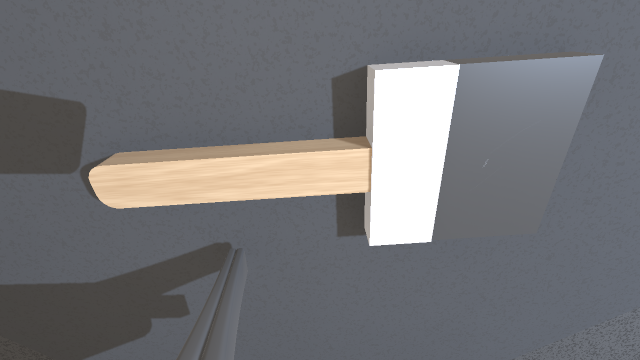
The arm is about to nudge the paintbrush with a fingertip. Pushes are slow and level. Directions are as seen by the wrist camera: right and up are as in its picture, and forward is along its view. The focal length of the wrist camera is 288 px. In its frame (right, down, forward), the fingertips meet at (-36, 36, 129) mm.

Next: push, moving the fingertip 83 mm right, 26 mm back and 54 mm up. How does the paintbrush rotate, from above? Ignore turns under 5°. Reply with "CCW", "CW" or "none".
none

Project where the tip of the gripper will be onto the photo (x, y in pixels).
(450, 129)
